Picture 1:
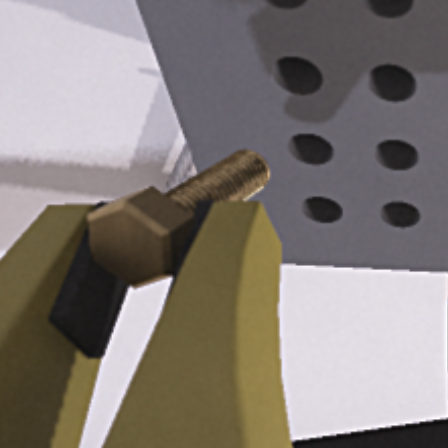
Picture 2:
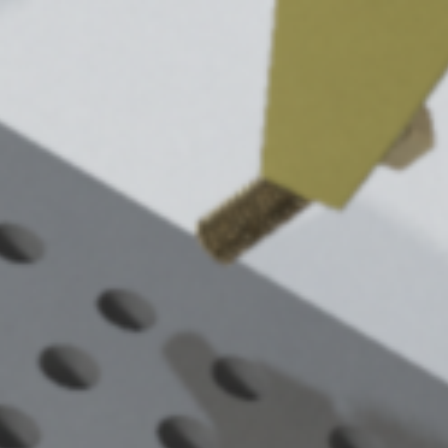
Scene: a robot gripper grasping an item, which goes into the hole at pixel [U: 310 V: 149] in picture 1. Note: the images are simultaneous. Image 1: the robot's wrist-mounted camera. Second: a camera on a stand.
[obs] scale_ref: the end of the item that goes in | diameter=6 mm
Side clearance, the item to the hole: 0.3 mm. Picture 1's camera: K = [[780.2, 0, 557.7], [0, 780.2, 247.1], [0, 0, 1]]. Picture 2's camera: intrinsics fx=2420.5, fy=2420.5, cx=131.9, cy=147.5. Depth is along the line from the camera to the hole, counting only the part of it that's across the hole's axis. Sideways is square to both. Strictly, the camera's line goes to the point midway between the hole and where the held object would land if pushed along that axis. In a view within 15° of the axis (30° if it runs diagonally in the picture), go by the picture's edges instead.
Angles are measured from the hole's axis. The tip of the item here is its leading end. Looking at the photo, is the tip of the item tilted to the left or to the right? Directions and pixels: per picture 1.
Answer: To the right.
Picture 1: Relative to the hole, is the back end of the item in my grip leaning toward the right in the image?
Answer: No
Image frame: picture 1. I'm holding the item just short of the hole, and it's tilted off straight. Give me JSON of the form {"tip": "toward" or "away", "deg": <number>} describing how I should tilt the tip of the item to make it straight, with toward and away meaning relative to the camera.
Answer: {"tip": "toward", "deg": 21.6}
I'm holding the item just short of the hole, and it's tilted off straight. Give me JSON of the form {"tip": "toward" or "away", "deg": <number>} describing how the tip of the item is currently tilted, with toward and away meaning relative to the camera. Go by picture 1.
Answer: {"tip": "away", "deg": 21.6}
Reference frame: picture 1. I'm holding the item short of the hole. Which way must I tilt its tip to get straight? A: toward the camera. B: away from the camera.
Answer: A
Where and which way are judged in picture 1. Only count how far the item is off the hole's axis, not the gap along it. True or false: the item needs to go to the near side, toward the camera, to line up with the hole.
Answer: False
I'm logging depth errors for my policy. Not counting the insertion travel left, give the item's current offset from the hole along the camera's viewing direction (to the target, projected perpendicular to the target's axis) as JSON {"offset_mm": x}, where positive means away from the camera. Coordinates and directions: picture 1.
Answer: {"offset_mm": -2}
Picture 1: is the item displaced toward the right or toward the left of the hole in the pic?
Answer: toward the left
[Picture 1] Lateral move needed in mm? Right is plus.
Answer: 7 mm
